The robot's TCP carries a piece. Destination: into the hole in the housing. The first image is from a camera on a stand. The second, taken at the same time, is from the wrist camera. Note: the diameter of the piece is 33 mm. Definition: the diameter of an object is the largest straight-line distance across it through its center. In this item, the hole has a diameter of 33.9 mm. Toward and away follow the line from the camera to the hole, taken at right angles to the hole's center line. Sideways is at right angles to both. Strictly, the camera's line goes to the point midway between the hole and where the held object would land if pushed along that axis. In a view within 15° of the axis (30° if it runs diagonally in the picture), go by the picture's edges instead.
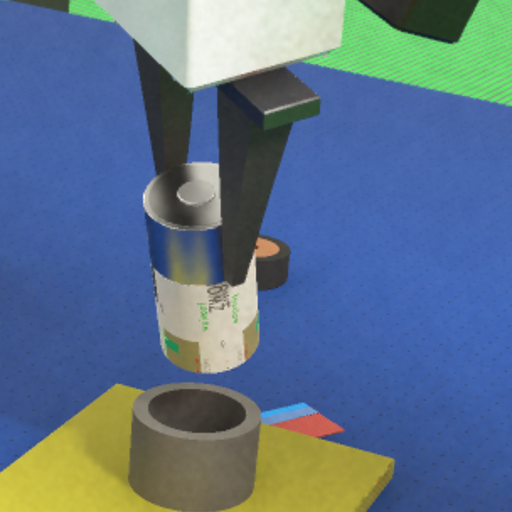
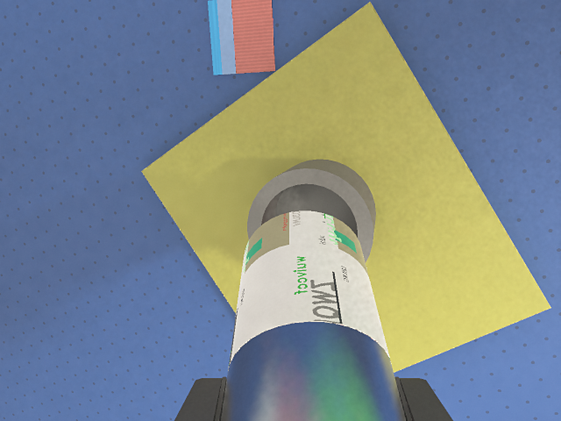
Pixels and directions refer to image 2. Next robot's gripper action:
Tilt the piece's rear end 20 deg left and 10 deg towards the camera, pivoting on its tip. Move the piece 3 mm left and 2 mm away from the camera. Then push it straight in.
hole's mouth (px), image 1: [197, 410]
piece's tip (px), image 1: [210, 339]
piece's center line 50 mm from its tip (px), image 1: [199, 222]
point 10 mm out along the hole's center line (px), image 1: [199, 384]
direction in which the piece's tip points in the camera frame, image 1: [0.07, 0.69, 0.72]
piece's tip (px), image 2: [303, 260]
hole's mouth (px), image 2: [308, 232]
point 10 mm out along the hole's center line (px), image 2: [302, 240]
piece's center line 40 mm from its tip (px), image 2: [310, 386]
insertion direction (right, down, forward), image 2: [0.23, -0.23, 0.95]
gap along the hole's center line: 28 mm
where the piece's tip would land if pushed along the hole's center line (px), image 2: [319, 232]
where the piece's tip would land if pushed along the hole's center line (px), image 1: [203, 414]
